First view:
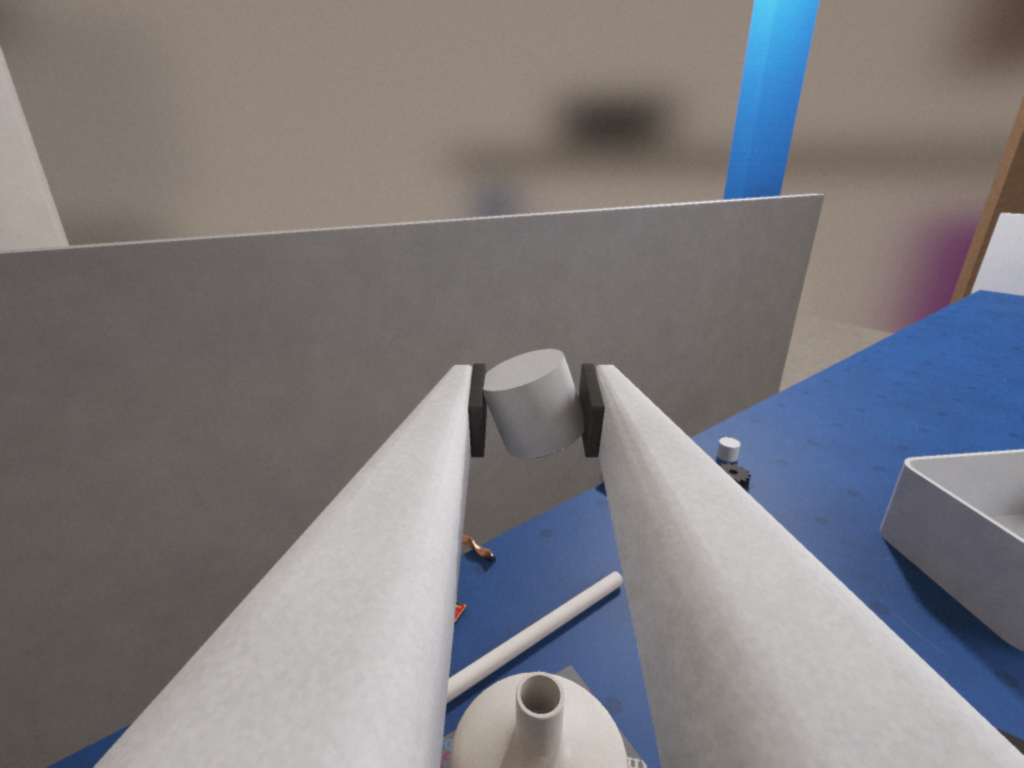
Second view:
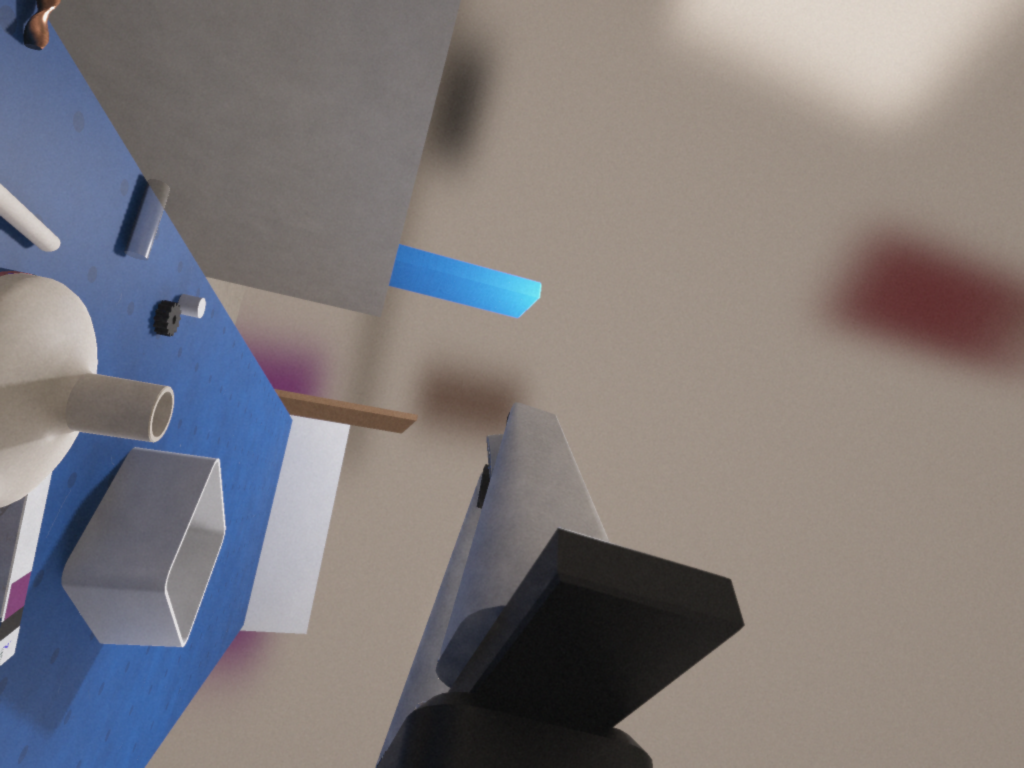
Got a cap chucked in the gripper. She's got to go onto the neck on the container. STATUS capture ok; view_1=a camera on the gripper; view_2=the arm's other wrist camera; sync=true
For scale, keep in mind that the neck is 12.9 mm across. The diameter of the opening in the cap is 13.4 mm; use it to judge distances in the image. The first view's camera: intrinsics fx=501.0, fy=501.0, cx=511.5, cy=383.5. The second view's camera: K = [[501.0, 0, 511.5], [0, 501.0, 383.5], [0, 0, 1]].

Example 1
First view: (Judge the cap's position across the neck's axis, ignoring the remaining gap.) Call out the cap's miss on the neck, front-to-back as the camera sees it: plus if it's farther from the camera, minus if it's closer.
-0.9 mm
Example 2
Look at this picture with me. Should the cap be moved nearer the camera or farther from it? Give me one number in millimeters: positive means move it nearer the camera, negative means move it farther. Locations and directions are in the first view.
-0.9 mm
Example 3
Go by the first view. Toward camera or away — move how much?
0.9 mm away from the camera.
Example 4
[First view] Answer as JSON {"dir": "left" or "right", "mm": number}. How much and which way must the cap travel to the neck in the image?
{"dir": "right", "mm": 0.6}
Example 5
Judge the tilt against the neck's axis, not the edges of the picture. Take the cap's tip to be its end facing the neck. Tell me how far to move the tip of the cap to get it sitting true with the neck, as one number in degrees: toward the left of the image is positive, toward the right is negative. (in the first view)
20°
